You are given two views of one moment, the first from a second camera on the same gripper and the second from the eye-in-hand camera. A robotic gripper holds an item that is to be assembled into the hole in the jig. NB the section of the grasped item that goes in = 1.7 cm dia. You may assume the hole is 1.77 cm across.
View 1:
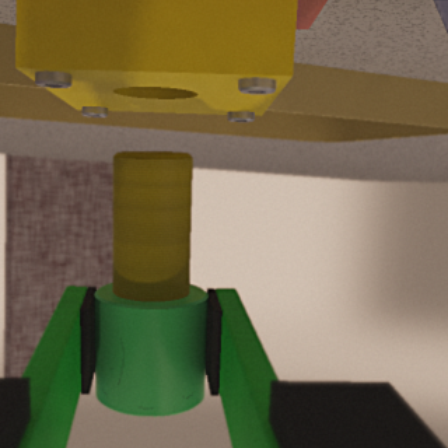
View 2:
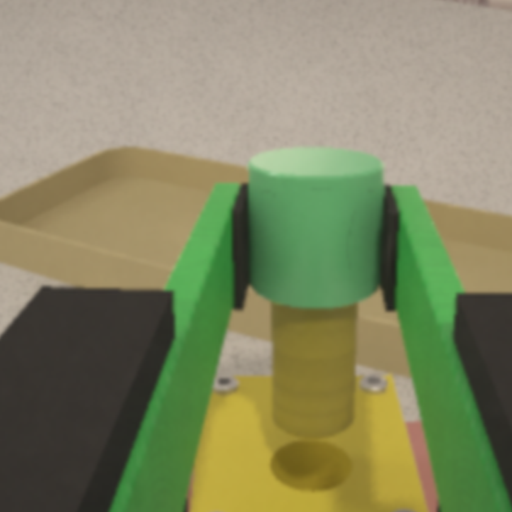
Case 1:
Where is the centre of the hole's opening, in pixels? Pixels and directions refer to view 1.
[155, 93]

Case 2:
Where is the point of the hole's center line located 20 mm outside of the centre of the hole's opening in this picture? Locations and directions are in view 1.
[151, 190]

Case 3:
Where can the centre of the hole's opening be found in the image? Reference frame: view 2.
[311, 464]

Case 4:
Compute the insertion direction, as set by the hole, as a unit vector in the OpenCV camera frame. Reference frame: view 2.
[-0.04, 0.93, 0.35]

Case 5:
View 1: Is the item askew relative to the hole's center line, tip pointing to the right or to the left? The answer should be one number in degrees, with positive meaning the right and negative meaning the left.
-1

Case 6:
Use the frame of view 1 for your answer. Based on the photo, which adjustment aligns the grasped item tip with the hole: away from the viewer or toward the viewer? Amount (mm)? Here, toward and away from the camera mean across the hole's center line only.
0.2 mm toward

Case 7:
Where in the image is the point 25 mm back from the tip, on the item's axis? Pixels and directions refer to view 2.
[314, 308]

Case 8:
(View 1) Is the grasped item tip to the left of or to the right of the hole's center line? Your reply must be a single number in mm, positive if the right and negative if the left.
0.0

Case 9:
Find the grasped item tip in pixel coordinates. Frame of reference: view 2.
[313, 419]

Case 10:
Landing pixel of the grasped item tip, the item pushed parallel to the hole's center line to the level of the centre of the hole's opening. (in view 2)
[311, 464]

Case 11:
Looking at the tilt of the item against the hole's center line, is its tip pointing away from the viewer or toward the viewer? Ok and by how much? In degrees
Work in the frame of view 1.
6° toward

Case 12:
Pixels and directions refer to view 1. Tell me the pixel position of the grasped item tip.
[153, 152]

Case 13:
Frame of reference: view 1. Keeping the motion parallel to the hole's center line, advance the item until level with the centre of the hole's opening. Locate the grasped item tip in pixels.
[155, 93]

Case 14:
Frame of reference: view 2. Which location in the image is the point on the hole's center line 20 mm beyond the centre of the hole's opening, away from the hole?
[314, 389]

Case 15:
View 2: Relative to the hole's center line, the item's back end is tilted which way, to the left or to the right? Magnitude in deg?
2° left

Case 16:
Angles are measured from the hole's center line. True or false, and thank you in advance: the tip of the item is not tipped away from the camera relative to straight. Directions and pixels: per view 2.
True
